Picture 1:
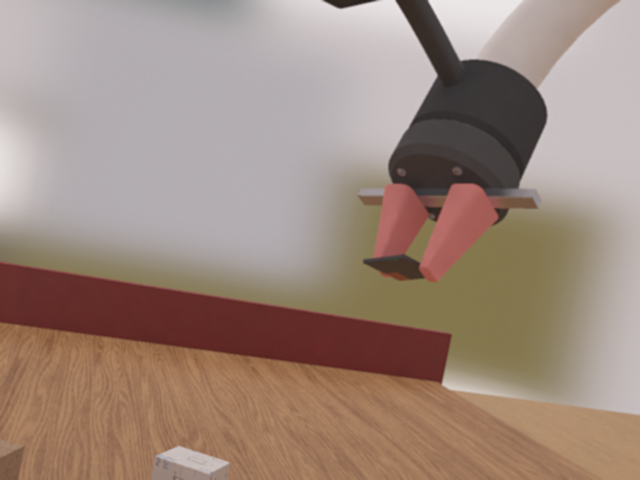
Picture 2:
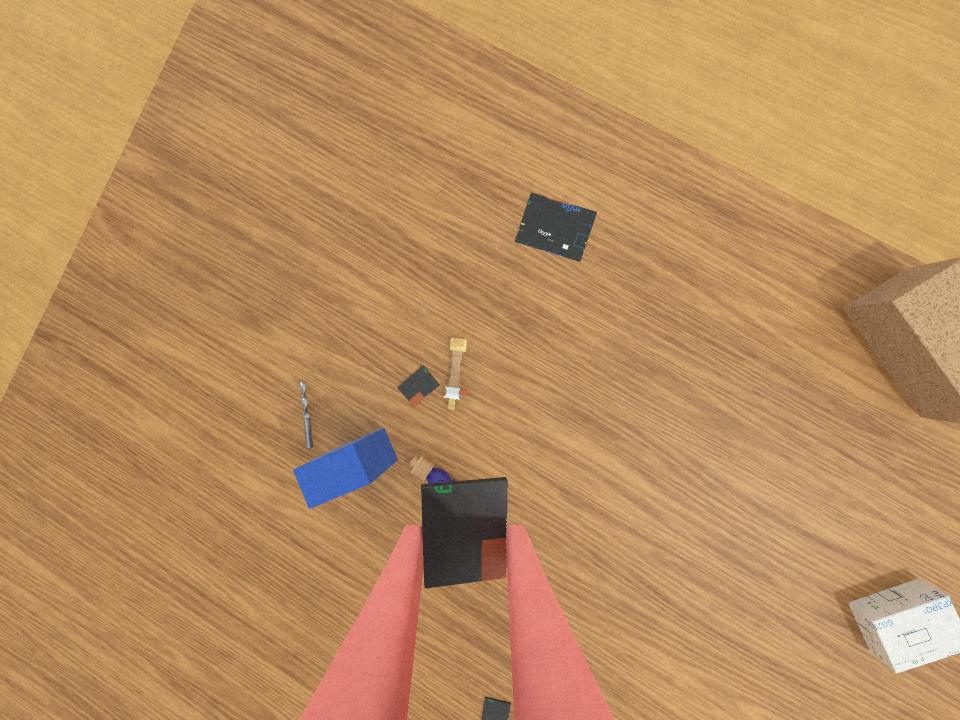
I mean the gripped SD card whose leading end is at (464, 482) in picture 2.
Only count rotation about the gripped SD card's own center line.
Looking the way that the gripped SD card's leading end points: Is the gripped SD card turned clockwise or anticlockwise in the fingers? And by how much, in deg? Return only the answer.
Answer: 10 degrees clockwise

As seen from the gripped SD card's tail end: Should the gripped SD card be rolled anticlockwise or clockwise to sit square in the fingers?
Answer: anticlockwise

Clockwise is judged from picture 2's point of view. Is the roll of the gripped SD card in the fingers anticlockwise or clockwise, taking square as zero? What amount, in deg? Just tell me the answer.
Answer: 10 degrees anticlockwise

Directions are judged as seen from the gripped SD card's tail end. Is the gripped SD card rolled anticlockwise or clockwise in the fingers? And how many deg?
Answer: 10 degrees clockwise
